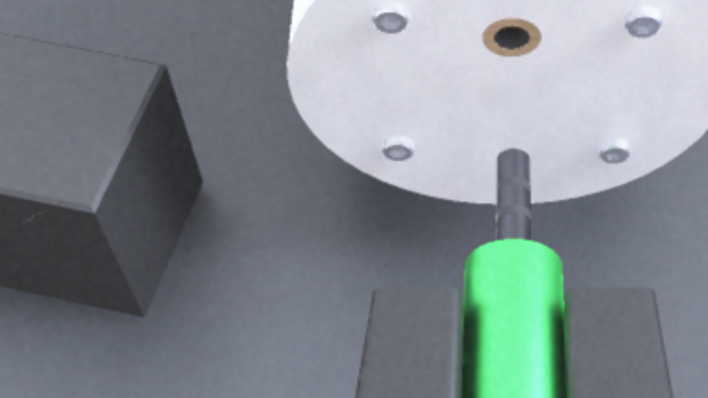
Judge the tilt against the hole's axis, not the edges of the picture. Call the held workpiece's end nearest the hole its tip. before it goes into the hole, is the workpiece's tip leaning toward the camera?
no
